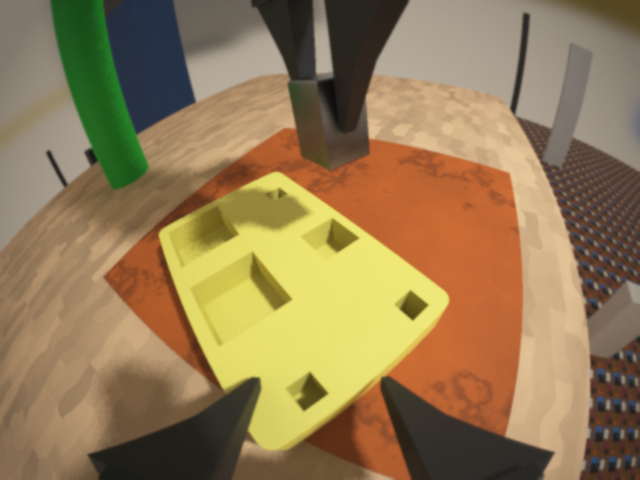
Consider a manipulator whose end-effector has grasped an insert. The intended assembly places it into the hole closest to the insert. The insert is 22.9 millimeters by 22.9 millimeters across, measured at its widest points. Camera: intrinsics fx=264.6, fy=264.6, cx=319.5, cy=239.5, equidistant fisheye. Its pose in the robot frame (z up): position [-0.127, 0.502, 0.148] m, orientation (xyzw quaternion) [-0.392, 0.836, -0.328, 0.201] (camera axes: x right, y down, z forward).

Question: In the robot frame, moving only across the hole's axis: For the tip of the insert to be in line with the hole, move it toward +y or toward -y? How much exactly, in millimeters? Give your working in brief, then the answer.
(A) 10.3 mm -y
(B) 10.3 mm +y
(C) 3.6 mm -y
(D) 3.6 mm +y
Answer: Move to the right ≈ -5.3 mm, along [-0.61, -0.79, 0.00]
Move further from the camera ≈ -10.0 mm, along [0.79, -0.61, 0.00]
y: -5.3 × -0.79 + -10.0 × -0.61 = 10.3 mm
=> B

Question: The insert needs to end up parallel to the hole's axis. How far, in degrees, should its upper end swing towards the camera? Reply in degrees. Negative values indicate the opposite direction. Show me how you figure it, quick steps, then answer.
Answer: If it were straight, the insert would be seen about 63° from end-on
It's seen about 66° from end-on
Its upper end leans 66 - 63 = 3° further from the camera, so its tip points nearer to the camera
=> 3

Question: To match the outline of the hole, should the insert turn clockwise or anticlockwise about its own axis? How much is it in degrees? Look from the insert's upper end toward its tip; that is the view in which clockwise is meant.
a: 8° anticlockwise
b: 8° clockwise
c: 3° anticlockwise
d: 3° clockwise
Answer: c

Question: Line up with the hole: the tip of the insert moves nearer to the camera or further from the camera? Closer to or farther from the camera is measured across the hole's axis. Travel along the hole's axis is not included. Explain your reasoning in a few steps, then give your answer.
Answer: Tip at (335, 156), hole at (329, 237)
Gap along the axis ≈ 42.2 mm
Pushed straight in, it lands at (338, 224)
Its miss has a component of 12.4 px further from the camera
Scale that way ≈ 1.24 px/mm
Offset = 12.4 / 1.24 = 10.0 mm
=> nearer

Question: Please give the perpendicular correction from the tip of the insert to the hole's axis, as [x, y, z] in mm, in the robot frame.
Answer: [-4.7, 10.4, 0.0]

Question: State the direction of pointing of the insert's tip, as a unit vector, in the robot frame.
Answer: [-0.09, -0.01, -1.00]

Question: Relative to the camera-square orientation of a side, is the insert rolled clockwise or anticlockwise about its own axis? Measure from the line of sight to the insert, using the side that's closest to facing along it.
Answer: anticlockwise

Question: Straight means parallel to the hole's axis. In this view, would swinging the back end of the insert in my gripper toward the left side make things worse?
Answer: Yes
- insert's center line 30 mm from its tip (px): (326, 94)
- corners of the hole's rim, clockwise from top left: (299, 236), (332, 217), (360, 238), (326, 260)
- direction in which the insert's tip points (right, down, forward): [0.14, 0.74, 0.65]
